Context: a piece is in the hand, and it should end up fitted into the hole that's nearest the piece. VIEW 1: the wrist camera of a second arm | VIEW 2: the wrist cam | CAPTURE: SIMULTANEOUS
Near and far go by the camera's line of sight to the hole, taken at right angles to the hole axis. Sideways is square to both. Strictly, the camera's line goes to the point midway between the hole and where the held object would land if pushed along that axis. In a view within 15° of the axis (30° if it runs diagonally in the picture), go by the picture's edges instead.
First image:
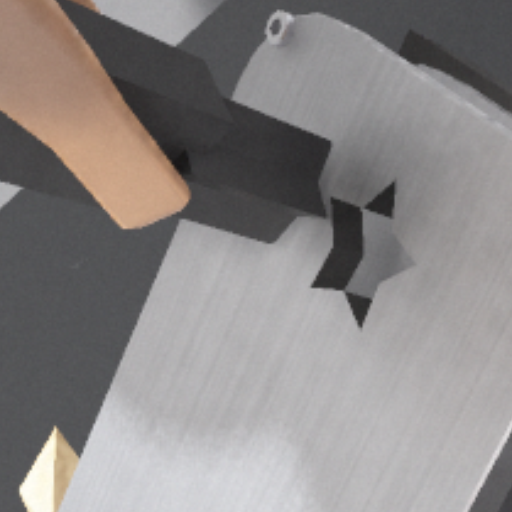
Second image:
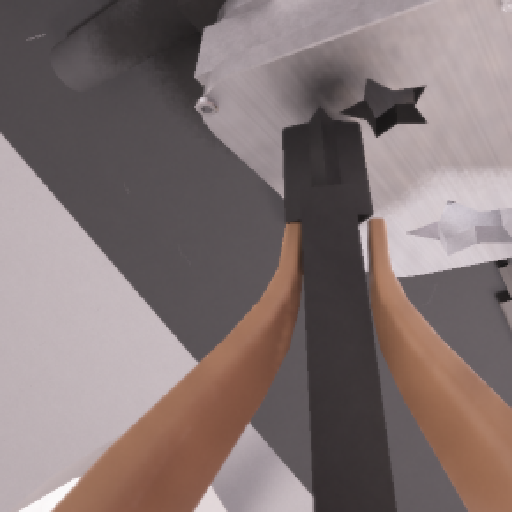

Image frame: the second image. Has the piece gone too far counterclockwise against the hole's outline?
No
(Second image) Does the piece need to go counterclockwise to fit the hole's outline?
Yes
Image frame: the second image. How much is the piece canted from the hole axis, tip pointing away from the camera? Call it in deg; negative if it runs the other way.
4
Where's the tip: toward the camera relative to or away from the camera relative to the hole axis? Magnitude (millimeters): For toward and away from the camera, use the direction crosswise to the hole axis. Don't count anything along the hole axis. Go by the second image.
Away, 4 mm
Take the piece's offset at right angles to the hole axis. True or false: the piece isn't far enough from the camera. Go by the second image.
False
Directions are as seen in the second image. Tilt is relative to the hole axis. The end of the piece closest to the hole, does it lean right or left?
It leans left.
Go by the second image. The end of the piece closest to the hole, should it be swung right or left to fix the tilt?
It should be swung right.
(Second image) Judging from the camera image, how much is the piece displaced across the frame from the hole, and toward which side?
14 mm toward the left
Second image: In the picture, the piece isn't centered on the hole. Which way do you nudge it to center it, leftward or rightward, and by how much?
Rightward, 14 mm
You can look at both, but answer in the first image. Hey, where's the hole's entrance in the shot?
(361, 251)
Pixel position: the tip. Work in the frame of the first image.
(293, 183)
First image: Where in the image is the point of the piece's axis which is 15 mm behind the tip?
(211, 154)
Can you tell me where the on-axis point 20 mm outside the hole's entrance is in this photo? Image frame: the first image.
(243, 213)
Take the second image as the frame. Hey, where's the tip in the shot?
(321, 132)
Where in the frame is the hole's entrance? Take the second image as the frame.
(387, 108)
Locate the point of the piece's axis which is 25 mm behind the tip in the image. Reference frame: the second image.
(330, 229)
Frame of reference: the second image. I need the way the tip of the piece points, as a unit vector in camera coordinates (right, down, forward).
[-0.09, -0.76, 0.64]
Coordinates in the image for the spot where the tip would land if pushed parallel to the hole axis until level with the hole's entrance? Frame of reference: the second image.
(322, 121)
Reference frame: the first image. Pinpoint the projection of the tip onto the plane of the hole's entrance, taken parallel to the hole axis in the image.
(310, 189)
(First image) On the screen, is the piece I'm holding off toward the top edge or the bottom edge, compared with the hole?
top
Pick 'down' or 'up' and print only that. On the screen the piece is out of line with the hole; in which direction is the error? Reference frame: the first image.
up
